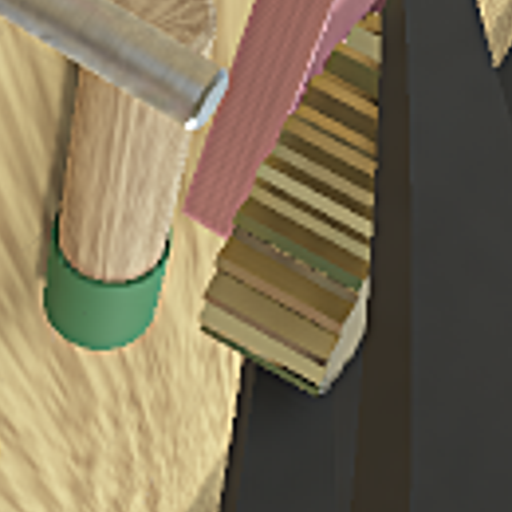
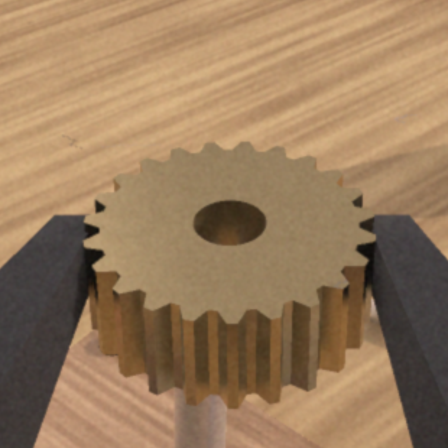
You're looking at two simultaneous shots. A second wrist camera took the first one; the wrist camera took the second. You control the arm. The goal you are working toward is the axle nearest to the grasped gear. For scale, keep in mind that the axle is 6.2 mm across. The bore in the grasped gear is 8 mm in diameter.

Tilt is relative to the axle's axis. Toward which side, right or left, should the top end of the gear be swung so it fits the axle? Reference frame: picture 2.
right

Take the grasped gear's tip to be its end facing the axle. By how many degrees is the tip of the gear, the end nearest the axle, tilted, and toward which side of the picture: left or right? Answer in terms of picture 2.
2° to the right

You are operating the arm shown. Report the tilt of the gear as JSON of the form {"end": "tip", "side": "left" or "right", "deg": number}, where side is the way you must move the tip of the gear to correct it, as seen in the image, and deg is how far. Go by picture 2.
{"end": "tip", "side": "left", "deg": 2}

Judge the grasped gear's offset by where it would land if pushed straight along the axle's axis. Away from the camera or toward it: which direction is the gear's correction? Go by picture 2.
Toward the camera.

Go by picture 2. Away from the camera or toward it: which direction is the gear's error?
Away from the camera.

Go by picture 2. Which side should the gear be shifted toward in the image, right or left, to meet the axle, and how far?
Left, 3.2 mm
